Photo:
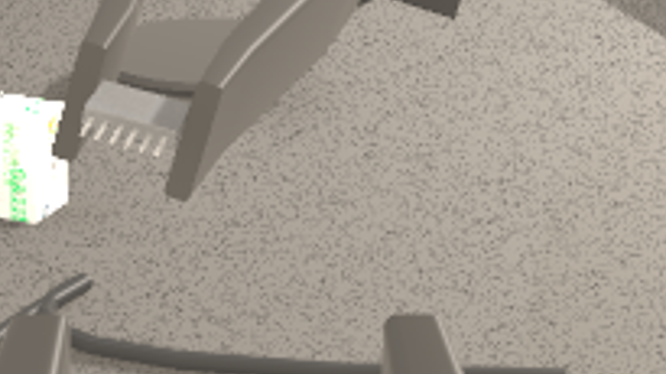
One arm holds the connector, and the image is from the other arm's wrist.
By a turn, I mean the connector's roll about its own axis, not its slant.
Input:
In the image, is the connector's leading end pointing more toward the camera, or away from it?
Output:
Toward
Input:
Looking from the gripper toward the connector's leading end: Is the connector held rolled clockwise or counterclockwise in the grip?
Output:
Clockwise
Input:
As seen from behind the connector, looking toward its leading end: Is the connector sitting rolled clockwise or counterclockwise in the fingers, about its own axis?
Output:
Clockwise
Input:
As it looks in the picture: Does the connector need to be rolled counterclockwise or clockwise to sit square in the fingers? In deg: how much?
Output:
4° clockwise
